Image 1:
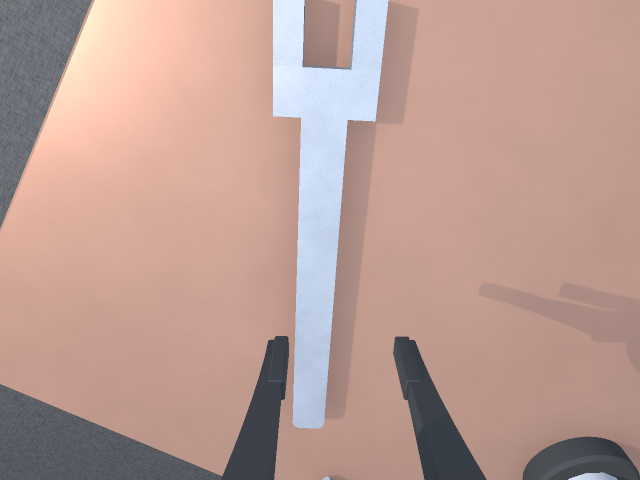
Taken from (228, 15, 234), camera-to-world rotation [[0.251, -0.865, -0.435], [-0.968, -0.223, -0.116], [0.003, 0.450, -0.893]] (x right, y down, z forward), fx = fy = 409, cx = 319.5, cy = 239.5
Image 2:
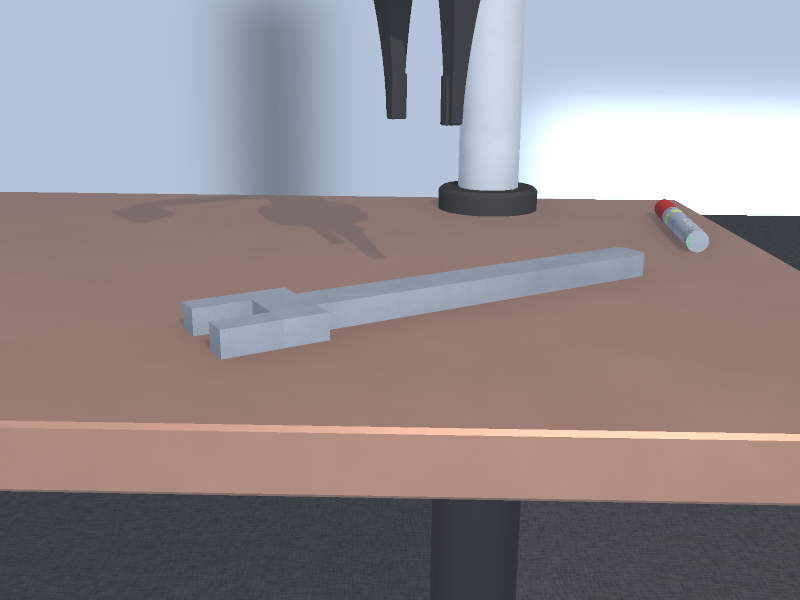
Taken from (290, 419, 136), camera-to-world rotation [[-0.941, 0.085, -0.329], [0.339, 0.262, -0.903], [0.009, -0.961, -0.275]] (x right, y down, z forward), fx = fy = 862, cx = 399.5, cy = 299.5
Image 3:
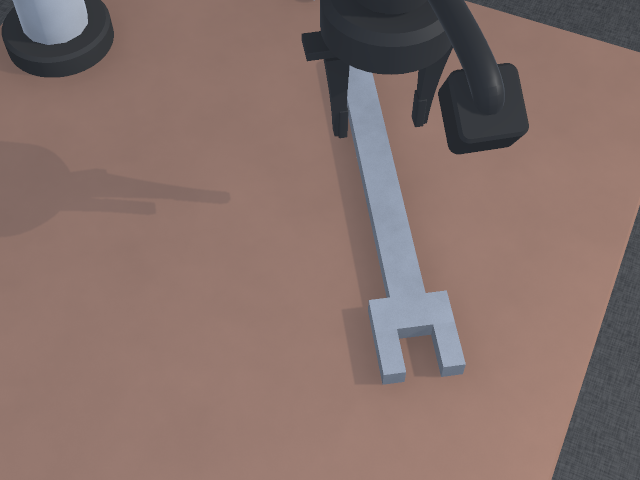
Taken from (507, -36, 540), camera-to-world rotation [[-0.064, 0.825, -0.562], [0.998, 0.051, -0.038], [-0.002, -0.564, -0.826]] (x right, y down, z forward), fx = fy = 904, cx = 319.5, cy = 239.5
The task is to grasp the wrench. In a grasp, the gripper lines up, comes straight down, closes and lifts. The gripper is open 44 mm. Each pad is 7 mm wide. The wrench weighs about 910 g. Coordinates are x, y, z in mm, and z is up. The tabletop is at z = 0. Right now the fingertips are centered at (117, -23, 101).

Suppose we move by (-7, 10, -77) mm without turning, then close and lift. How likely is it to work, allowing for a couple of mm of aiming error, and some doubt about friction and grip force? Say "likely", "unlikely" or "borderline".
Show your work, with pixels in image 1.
Open fingertips: (279, 262) and (353, 262)
Their height above the table: 24 mm
Way in: clear.
Between the pads: nothing. They close 10 mm short of it.
Answer: unlikely
